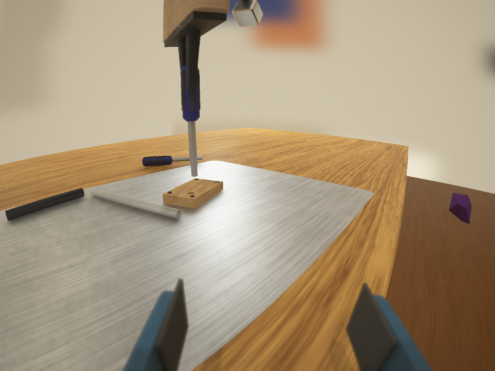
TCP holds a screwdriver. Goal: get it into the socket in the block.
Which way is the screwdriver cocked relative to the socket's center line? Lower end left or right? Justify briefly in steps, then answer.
Lower end at [194, 175]
50 mm back along its center line: [191, 124]
If it were straight, that would be at [193, 124]
The difference has a component of 2.1 px left
At about 1.07 px/mm, that's 2.1 / 1.07 = 2.0 mm
Its back end leans asin(2.0 / 50) = 2° that way, so its lower end points right
=> right
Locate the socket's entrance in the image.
[191, 193]
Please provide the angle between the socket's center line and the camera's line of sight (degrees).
72°
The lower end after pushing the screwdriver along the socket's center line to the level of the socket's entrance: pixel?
[195, 194]
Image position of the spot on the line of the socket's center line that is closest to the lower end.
[190, 174]
